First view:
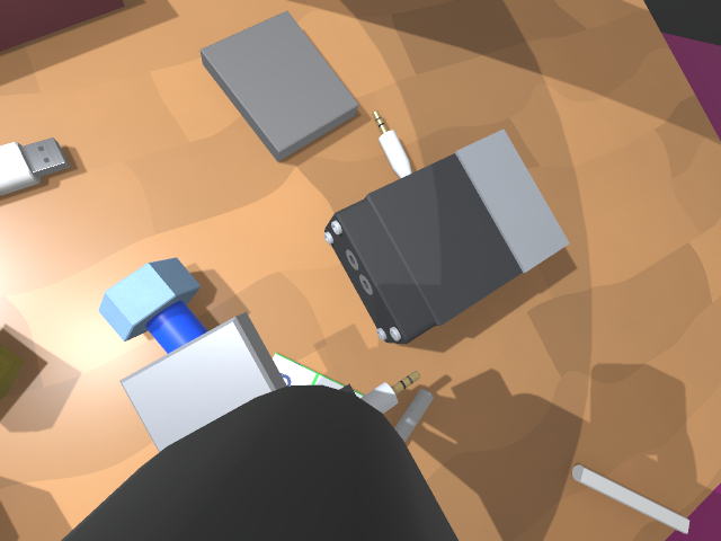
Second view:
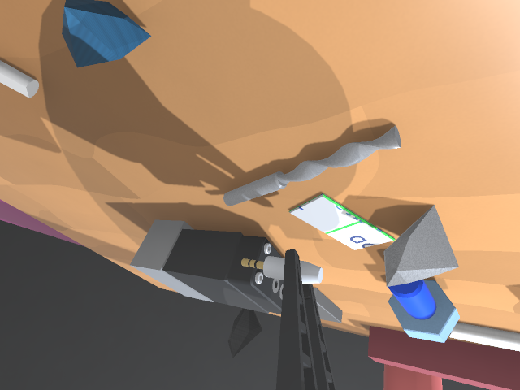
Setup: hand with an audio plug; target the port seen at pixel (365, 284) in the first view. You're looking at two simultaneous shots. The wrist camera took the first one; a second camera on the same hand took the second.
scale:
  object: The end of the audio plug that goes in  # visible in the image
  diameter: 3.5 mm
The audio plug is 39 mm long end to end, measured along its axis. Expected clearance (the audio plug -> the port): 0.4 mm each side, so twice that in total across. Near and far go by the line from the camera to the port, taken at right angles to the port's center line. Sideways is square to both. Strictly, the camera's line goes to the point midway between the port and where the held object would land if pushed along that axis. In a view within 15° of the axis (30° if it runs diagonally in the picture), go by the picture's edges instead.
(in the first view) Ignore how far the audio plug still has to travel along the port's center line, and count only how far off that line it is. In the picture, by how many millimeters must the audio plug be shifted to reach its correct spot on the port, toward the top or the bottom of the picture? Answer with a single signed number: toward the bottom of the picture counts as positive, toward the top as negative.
-42.0 mm
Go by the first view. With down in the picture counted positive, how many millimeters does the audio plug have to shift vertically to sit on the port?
-42.0 mm
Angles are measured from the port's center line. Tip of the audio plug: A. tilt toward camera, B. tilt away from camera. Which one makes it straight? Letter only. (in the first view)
A
